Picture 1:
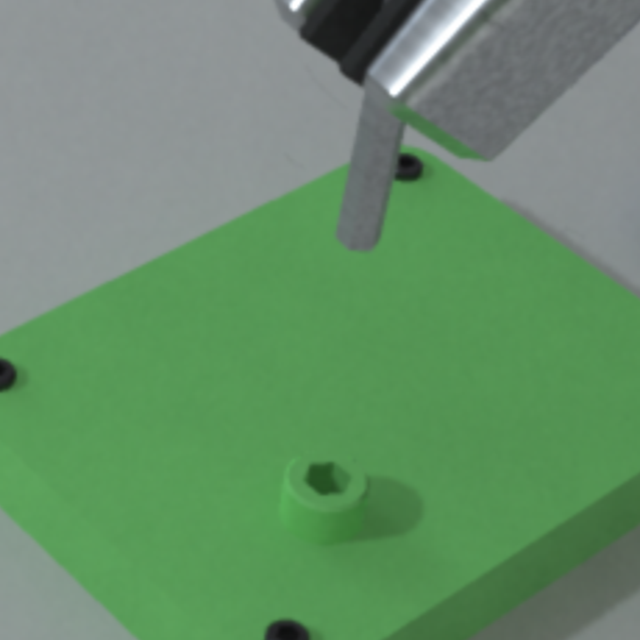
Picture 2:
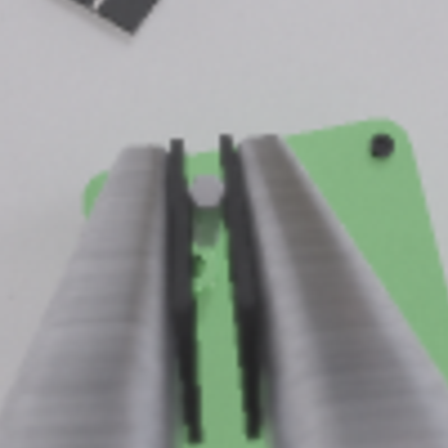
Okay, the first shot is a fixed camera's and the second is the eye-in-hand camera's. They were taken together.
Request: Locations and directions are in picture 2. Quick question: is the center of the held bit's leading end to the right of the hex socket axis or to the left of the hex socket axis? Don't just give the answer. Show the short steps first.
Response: Lower end at (205,235), hex socket at (190,265)
Gap along the axis ≈ 29.5 mm
Pushed straight in, it lands at (207,273)
Its miss has a component of 17.0 px to the right
Scale that way ≈ 5.99 px/mm
Offset = 17.0 / 5.99 = 2.8 mm
So: Right

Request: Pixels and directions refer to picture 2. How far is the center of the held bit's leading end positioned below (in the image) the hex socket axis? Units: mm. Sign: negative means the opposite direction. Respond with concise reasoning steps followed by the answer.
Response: Lower end at (205,235), hex socket at (190,265)
Gap along the axis ≈ 29.5 mm
Pushed straight in, it lands at (207,273)
Its miss has a component of 7.5 px toward the bottom of the picture
Scale that way ≈ 5.86 px/mm
Offset = 7.5 / 5.86 = 1.3 mm
So: 1.3

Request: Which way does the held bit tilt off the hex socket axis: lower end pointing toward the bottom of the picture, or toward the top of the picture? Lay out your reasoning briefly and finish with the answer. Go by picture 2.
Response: Lower end at (205,235)
30 mm back along its center line: (206,198)
If it were straight, that would be at (202,180)
The difference has a component of 17.7 px toward the bottom of the picture
At about 8.38 px/mm, that's 17.7 / 8.38 = 2.1 mm
Its upper end leans asin(2.1 / 30) = 4° that way, so its lower end points toward the top of the picture
So: Up
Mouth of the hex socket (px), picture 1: (327,478)
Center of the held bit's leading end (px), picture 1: (356,240)
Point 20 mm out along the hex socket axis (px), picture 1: (350,336)
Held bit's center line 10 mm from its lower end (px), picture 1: (375,154)
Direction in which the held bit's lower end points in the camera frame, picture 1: [-0.11, 0.74, 0.66]
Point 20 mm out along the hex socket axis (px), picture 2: (187,241)
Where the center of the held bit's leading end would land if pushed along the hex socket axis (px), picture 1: (323,457)
